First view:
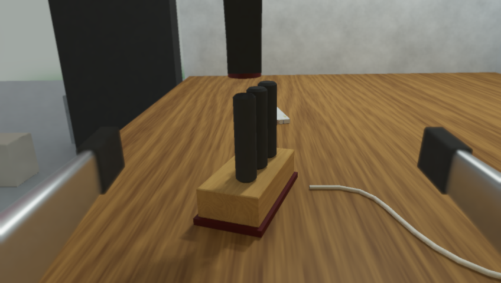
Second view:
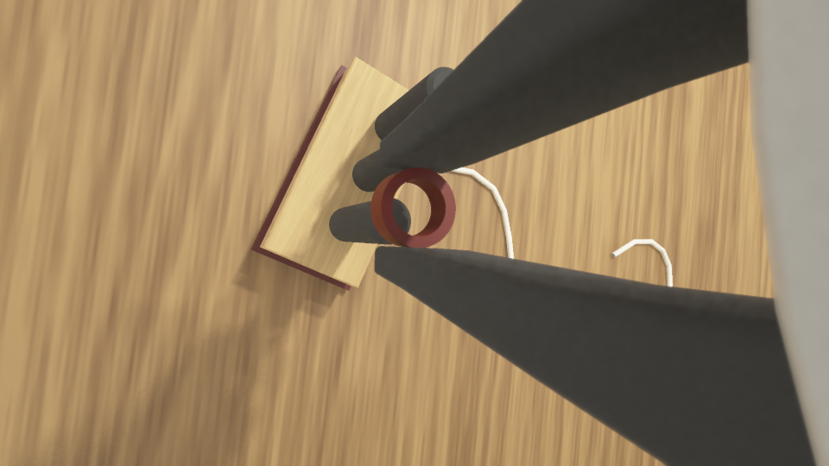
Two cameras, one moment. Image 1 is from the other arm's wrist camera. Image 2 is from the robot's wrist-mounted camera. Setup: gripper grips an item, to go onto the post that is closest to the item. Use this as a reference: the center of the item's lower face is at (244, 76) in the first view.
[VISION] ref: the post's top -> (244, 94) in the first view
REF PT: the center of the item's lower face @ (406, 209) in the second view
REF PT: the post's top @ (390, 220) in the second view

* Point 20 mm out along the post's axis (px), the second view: (413, 218)
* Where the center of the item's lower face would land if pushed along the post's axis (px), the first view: (245, 93)

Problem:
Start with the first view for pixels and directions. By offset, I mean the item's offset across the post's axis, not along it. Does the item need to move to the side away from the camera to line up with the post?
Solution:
No

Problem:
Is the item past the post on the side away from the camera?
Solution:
Yes
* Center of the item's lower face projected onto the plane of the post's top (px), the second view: (393, 211)

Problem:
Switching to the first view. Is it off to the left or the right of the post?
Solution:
right
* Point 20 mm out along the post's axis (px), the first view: (243, 64)
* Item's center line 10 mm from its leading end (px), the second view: (418, 207)
